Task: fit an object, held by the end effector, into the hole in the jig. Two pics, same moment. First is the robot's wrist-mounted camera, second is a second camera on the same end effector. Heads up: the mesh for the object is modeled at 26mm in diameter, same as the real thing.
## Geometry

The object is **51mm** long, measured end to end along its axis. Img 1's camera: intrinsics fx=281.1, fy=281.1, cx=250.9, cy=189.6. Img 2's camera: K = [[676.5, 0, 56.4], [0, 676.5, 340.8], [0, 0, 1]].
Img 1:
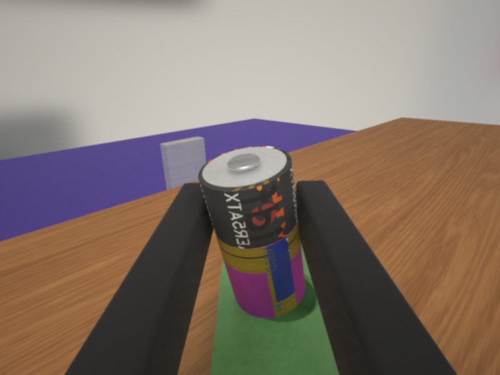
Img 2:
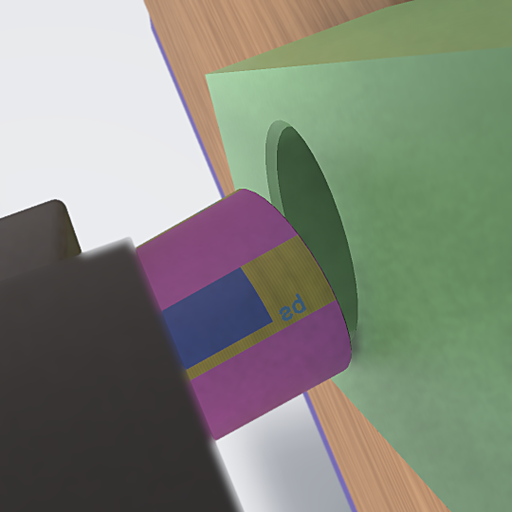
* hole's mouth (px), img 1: (280, 291)
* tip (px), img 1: (269, 286)
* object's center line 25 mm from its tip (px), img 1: (258, 234)
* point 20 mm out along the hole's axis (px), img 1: (281, 245)
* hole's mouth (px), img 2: (306, 234)
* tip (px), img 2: (288, 279)
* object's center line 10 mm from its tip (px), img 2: (218, 318)
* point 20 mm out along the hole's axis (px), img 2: (153, 285)
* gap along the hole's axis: 0.0038 m
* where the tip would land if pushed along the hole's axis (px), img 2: (318, 269)
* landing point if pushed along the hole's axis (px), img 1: (269, 294)
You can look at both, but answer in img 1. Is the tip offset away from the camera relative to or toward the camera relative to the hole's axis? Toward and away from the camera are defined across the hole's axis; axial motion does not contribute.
toward
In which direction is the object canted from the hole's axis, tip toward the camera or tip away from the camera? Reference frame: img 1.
away
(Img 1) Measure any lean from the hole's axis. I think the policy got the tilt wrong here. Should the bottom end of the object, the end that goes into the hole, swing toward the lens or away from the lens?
toward
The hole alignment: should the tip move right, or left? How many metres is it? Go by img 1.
right, 0.0042 m
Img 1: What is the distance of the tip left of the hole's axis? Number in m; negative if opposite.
0.0042
